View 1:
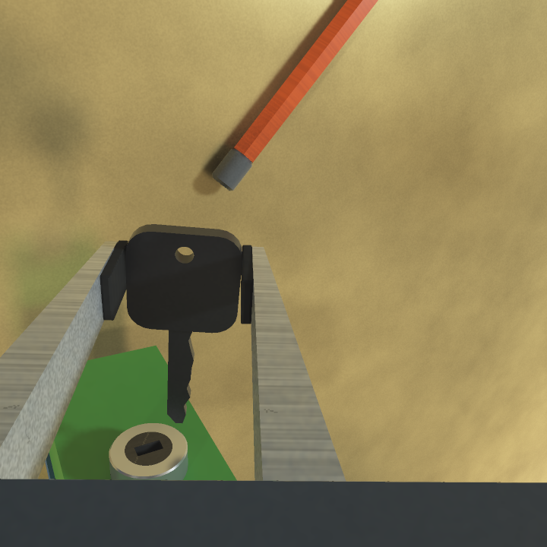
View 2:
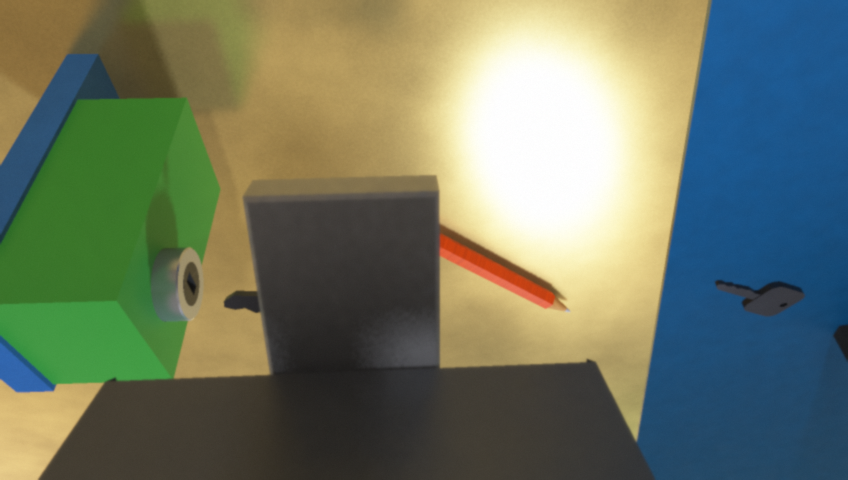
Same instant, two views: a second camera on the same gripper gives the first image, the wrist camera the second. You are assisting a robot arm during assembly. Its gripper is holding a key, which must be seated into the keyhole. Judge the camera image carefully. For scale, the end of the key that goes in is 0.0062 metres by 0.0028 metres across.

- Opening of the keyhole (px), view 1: [148, 448]
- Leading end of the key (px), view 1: [179, 419]
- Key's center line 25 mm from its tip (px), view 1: [182, 341]
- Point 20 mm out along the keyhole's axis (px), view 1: [146, 385]
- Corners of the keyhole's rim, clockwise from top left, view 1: [134, 447], [159, 440], [163, 448], [137, 456]
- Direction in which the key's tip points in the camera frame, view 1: [-0.11, 0.87, 0.48]
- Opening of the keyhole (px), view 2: [191, 283]
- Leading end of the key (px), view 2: [225, 301]
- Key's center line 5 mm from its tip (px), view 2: [243, 302]
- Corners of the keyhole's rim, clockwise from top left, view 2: [189, 271], [196, 285], [193, 296], [186, 281]
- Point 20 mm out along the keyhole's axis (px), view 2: [265, 281]
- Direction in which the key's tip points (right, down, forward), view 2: [-1.00, -0.03, 0.00]
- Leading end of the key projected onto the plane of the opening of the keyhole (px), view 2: [199, 302]
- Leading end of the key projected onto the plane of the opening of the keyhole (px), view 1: [179, 440]
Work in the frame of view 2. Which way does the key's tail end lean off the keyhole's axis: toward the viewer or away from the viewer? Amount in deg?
2° toward
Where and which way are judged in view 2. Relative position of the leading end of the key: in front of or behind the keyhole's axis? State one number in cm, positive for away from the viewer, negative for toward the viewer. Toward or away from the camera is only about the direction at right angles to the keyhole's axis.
0.63
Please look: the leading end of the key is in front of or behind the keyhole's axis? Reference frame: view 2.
Behind
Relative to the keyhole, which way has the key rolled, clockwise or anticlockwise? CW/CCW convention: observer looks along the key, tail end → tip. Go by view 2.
Clockwise
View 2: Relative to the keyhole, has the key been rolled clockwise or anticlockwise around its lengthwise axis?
Clockwise
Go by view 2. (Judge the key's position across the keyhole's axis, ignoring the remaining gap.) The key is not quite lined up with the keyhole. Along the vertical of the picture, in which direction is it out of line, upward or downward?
Downward
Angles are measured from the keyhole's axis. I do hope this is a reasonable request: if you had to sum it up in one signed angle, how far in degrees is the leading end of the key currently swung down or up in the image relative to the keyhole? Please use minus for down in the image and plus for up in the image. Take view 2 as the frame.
+4°
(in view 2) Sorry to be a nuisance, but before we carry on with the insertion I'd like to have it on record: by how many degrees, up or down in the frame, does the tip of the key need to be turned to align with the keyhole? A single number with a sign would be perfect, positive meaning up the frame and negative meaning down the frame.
-4°
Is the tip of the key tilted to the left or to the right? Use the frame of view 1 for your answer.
The tip is tilted to the left.
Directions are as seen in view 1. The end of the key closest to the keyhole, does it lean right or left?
It leans left.
